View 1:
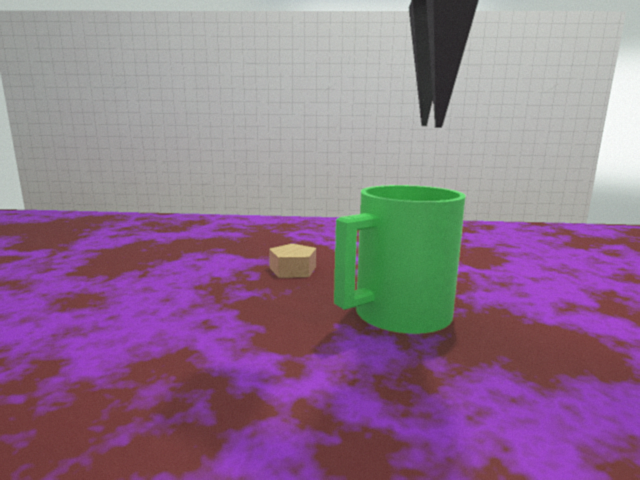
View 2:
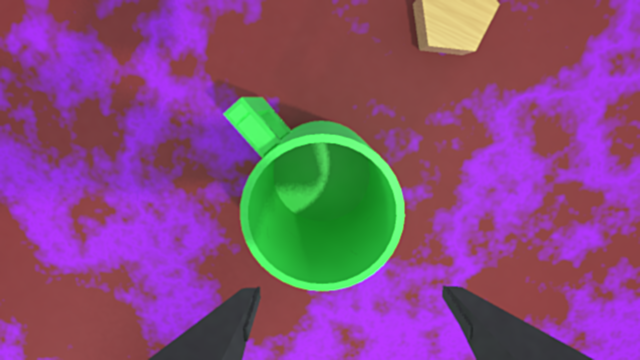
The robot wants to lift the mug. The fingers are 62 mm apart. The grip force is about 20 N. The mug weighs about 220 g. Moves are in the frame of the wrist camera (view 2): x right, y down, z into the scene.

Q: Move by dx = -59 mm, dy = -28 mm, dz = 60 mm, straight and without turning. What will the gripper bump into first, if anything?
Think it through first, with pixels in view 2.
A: Path of the gripper's tip: (351, 291) to (224, 200)
Height above the table: 143 mm to 79 mm
Nothing is in the way.
Answer: Nothing
